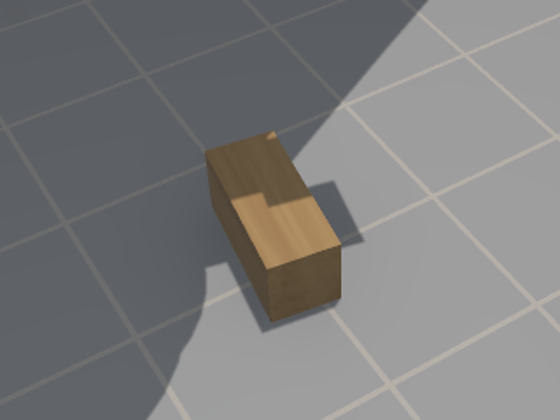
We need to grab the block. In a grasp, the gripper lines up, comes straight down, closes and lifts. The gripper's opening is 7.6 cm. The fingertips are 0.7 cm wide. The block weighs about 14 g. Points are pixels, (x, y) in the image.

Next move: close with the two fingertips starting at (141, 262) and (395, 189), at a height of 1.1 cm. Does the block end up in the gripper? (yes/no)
yes
